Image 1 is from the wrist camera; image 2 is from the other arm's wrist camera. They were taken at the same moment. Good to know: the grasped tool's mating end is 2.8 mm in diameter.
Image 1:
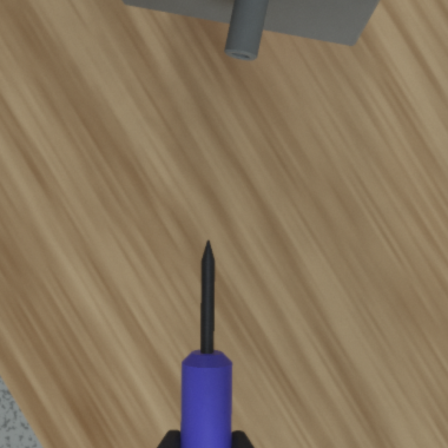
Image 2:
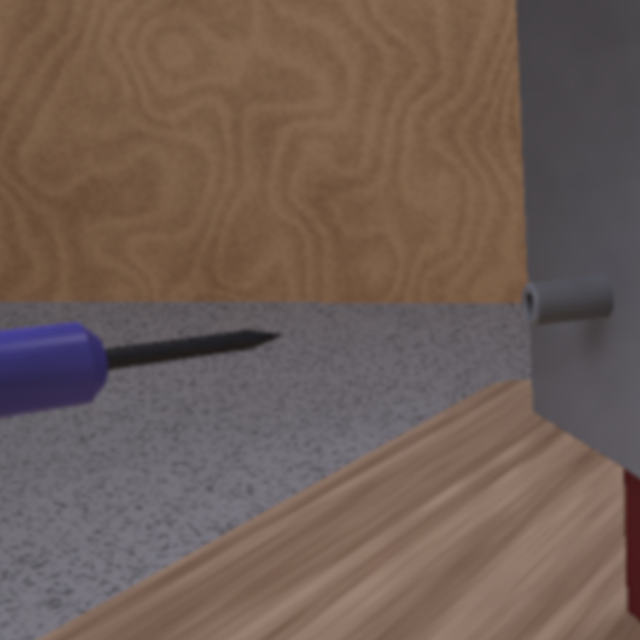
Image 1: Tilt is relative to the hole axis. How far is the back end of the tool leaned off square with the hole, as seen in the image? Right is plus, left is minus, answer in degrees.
11°
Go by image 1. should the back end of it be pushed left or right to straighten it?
left
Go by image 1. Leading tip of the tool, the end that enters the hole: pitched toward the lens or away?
Away
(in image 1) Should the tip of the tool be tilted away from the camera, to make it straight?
No
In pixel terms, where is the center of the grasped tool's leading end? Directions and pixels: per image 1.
[208, 239]
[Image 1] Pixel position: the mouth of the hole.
[240, 56]
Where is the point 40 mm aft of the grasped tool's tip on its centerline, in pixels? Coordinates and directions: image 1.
[206, 439]
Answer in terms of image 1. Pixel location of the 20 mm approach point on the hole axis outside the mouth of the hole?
[220, 155]
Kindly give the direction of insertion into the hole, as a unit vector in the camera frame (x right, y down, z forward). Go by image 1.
[0.20, -0.98, -0.04]
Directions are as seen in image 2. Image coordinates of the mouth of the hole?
[528, 305]
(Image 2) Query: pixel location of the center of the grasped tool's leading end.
[280, 335]
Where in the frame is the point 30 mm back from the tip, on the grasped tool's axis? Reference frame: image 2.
[32, 370]
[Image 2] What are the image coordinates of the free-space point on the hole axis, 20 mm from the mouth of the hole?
[400, 319]
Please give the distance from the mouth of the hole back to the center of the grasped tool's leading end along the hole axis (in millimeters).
36.8 mm
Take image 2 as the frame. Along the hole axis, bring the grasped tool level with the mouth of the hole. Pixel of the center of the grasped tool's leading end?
[531, 306]
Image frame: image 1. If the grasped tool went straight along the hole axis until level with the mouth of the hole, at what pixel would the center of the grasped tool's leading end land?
[245, 57]
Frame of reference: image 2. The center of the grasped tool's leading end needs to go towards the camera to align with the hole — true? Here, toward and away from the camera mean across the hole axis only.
No
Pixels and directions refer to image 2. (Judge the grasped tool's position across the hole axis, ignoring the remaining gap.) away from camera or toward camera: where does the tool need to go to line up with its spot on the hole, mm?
away from camera, 1.0 mm
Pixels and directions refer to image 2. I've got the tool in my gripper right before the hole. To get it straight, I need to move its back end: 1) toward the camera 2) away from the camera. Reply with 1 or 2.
2
